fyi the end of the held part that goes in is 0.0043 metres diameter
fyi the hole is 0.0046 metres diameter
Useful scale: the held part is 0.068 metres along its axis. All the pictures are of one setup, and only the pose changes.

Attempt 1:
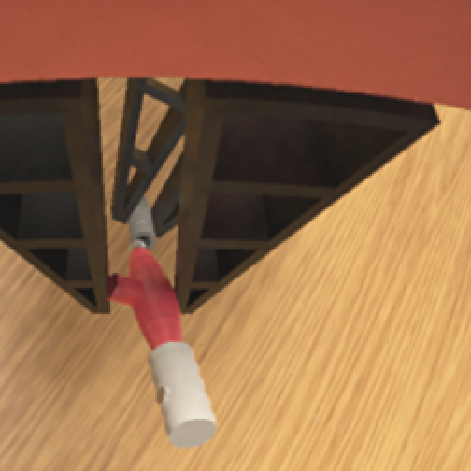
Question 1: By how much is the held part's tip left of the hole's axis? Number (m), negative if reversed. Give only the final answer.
0.0020
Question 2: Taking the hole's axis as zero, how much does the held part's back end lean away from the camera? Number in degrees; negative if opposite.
4
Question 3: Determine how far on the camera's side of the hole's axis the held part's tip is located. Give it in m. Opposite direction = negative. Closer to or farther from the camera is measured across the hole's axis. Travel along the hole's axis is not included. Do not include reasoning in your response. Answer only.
0.0022
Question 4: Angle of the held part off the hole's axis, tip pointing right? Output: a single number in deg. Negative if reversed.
-5

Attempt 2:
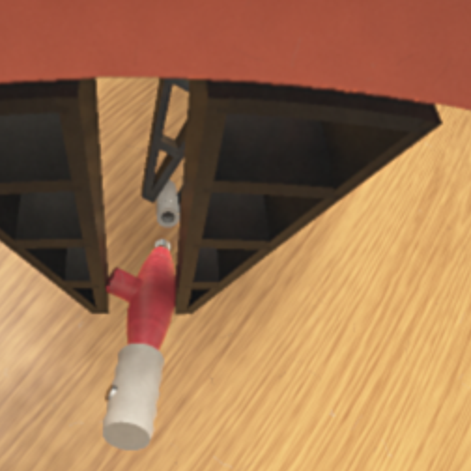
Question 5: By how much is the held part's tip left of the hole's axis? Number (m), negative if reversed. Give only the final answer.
0.0021
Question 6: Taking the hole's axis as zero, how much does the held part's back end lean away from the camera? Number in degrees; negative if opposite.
6
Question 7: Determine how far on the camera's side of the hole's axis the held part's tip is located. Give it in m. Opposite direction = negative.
0.0047
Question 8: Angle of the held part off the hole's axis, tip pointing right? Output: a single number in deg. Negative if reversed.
8

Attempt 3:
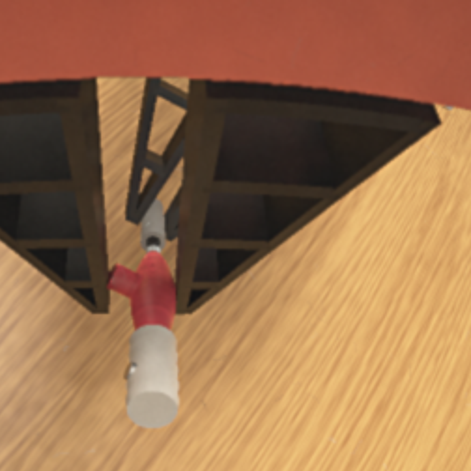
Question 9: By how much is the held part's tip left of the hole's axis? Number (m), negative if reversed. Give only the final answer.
-0.0001
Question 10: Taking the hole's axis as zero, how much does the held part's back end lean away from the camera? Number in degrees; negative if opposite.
-3
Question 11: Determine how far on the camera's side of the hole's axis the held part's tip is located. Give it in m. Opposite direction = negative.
0.0000
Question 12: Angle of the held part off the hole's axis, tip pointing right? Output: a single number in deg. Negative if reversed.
1

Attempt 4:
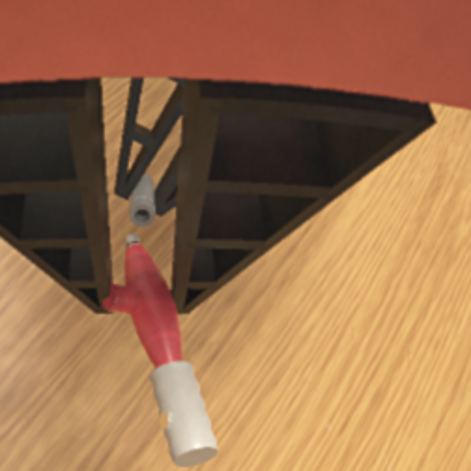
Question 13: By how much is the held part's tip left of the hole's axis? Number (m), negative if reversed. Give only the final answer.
0.0030
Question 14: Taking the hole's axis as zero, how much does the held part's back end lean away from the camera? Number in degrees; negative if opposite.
17
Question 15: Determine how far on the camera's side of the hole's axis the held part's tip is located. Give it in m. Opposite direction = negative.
-0.0022
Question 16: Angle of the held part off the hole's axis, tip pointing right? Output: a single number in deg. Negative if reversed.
-13

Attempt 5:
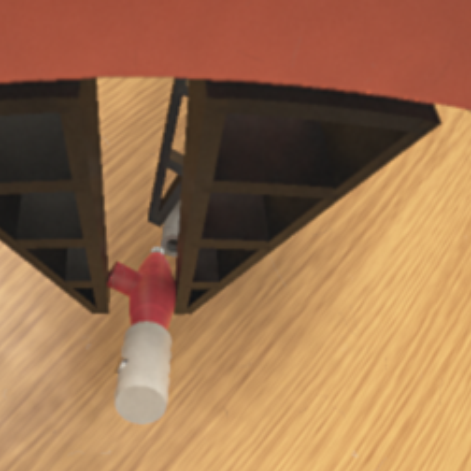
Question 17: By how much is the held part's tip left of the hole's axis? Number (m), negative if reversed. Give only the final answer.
0.0044
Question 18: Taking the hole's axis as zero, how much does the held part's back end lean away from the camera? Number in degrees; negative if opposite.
-4
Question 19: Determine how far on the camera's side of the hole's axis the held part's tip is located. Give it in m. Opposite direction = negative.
-0.0023
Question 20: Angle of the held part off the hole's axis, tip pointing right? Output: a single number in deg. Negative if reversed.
-1
